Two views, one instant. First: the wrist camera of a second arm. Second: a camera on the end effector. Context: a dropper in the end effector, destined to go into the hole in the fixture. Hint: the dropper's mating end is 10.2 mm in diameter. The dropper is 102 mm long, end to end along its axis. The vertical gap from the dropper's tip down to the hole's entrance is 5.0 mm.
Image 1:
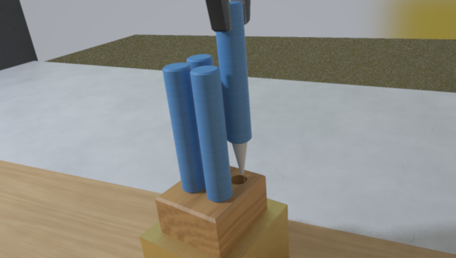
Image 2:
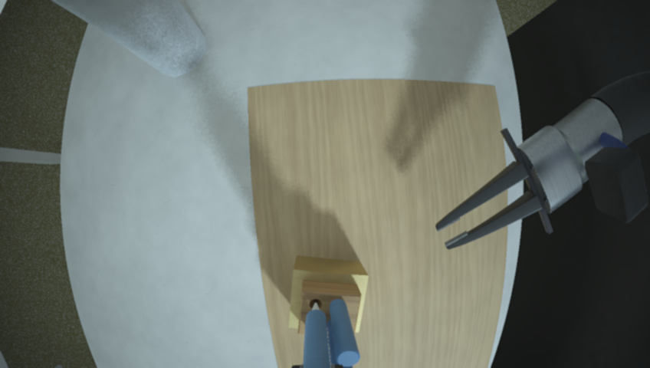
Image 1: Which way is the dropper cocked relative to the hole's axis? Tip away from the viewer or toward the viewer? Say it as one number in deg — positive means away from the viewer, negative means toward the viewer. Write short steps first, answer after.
Tip at (242,173)
50 mm back along its center line: (235,99)
If it were straight, that would be at (235,99)
The difference has a component of 0.1 px toward the viewer
At about 0.6 px/mm, that's 0.1 / 0.6 = 0.2 mm
Its rear end leans asin(0.2 / 50) = 0° that way
Answer: 0

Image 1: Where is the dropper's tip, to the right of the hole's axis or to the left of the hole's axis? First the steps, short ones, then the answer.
Tip at (242,173), hole at (238,179)
Gap along the axis ≈ 5.0 mm
Pushed straight in, it lands at (242,180)
Its miss has a component of 4.3 px to the right
Scale that way ≈ 1.58 px/mm
Offset = 4.3 / 1.58 = 2.7 mm
Answer: Right

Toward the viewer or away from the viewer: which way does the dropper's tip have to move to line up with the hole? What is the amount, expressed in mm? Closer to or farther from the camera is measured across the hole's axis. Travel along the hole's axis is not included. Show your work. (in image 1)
Image 1: tip at (242,173), hole at (238,179)
Image 2: tip at (315,303), hole at (315,304)
Let g be the gap along the axis, d the offset away from image 1's camera, and s the offset to the right in image 1
s ≈ 2.7 mm
In image 1 it looks 3.3 mm out along the axis: 0.84 g + 0.53 d = 3.3
In image 2 it looks 0.0 mm across the axis (right is positive): -0.87 d - 0.5 s = 0.0
Solving: g = 4.9 mm, d = -1.6 mm
Answer: 1.6 mm away

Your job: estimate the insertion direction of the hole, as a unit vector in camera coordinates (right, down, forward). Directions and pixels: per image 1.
[0.09, 0.91, 0.41]

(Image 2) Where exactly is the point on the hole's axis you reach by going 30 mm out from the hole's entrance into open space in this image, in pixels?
(315,321)

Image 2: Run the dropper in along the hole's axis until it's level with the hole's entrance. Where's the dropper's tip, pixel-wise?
(315,301)

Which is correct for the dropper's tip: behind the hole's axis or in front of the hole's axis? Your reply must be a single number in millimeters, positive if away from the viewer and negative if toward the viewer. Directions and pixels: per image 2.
-3.2

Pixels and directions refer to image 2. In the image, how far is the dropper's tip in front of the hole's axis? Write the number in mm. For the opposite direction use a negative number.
3.2
